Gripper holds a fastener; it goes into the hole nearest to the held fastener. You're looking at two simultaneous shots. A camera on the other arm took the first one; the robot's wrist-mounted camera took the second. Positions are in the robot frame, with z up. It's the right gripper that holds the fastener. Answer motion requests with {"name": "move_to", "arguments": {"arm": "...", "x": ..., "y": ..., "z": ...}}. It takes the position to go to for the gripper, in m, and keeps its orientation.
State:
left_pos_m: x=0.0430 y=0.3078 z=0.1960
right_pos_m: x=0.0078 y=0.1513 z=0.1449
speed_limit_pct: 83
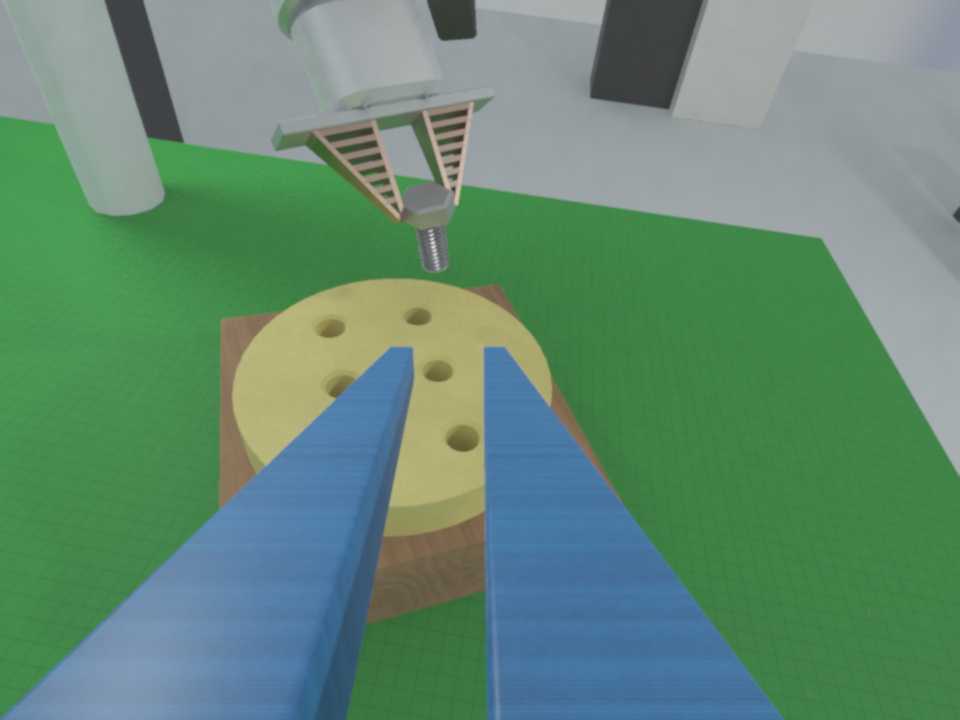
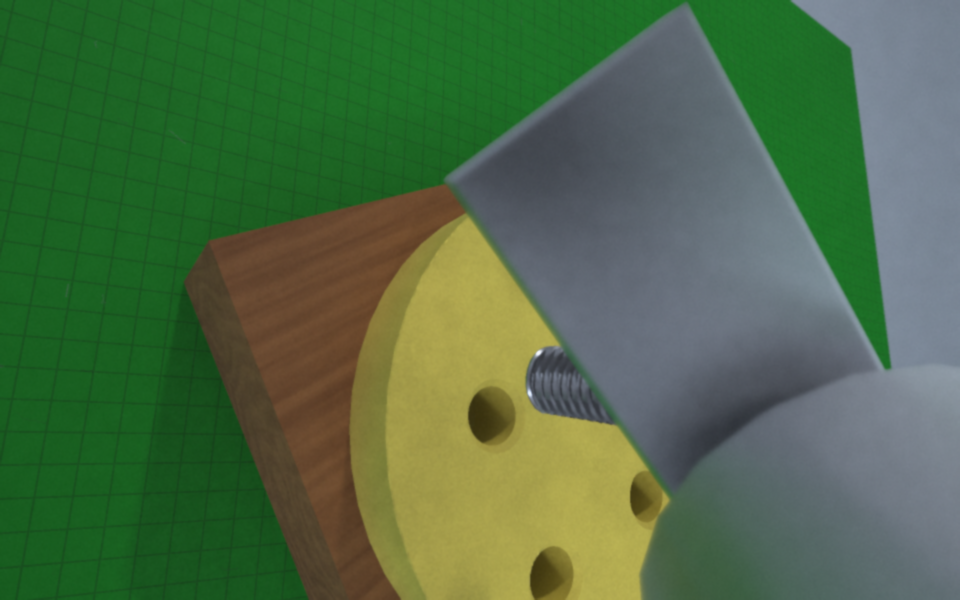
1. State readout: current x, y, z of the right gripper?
x=0.0078 y=0.1513 z=0.1449
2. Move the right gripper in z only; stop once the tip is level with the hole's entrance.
{"name": "move_to", "arguments": {"arm": "right", "x": 0.0078, "y": 0.1513, "z": 0.1137}}
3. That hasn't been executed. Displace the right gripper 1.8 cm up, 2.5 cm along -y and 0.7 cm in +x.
{"name": "move_to", "arguments": {"arm": "right", "x": 0.0148, "y": 0.1263, "z": 0.1629}}
